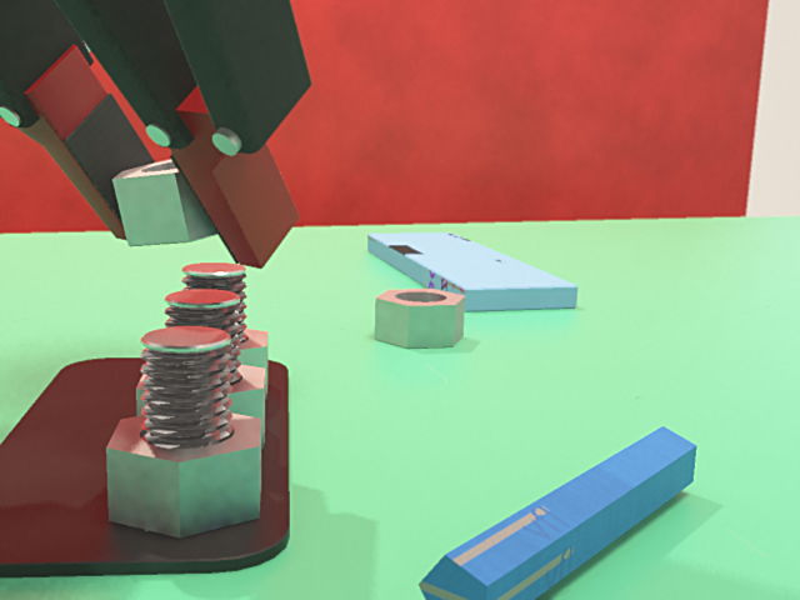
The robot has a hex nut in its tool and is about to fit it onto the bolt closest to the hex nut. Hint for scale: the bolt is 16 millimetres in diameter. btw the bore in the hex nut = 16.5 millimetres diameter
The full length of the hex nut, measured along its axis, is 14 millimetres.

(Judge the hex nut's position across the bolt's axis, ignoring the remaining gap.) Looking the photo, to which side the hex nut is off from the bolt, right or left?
Left
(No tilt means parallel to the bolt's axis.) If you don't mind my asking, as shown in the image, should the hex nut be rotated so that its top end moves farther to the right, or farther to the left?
Its top end should move 11.3° farther to the right.
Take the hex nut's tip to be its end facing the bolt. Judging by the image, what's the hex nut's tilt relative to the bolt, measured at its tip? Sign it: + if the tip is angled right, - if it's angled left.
11.3°
